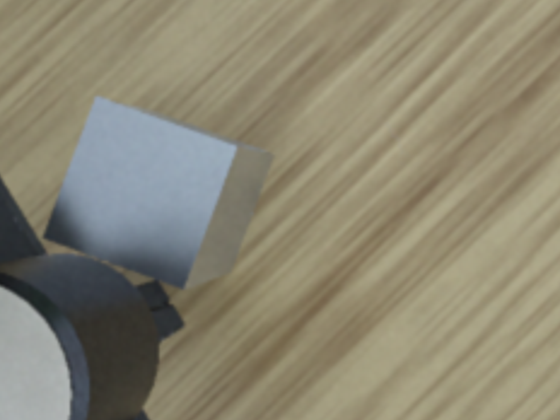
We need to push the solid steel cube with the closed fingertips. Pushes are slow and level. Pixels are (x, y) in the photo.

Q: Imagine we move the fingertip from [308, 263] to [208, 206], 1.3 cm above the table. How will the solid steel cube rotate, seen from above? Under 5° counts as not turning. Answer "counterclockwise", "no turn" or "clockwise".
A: no turn
